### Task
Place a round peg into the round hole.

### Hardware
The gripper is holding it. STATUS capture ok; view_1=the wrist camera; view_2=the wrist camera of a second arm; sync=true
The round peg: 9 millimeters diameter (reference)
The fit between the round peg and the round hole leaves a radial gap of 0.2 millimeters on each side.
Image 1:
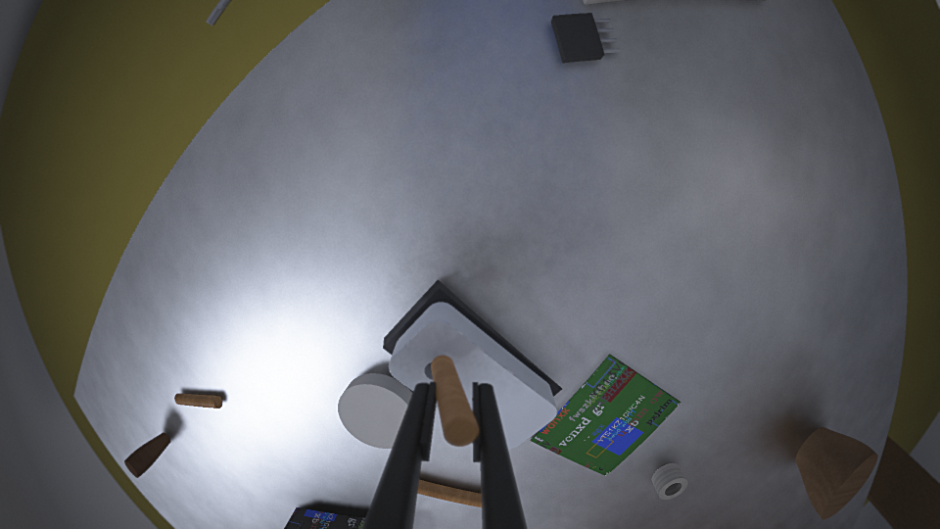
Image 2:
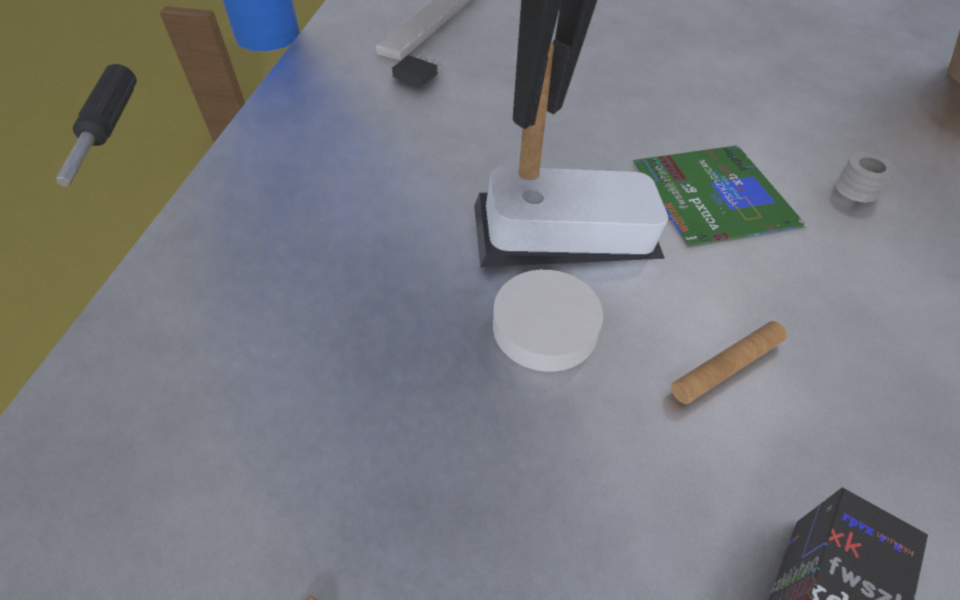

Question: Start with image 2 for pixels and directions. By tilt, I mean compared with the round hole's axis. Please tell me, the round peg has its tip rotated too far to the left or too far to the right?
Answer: Too far to the right.
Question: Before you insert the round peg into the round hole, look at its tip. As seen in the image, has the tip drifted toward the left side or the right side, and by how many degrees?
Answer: The right side, 6 degrees
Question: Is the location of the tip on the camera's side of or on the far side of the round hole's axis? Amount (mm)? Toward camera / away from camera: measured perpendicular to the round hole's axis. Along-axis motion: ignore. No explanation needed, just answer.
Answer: Far side, 6 mm
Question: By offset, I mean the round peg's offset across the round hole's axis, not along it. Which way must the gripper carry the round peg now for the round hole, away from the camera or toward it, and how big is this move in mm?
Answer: Toward the camera, 6 mm.
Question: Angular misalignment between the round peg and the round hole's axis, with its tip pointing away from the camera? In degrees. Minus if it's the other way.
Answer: -15
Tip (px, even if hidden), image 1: (442, 365)
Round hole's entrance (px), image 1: (435, 371)
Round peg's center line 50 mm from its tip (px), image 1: (459, 427)
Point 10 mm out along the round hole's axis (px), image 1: (433, 385)
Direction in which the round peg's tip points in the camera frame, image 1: [-0.16, -0.06, 0.99]
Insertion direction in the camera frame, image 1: [0.00, -0.29, 0.96]
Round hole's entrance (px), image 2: (532, 196)
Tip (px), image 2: (528, 176)
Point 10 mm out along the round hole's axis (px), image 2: (537, 178)
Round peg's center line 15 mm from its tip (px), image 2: (532, 141)
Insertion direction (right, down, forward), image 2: [-0.11, 0.64, 0.76]
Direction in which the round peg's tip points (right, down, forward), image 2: [-0.05, 0.83, 0.56]
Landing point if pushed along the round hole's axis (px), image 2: (526, 186)
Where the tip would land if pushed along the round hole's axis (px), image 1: (443, 358)
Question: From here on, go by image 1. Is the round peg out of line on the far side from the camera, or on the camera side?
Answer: On the camera side, 7 mm.
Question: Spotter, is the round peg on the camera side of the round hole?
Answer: Yes
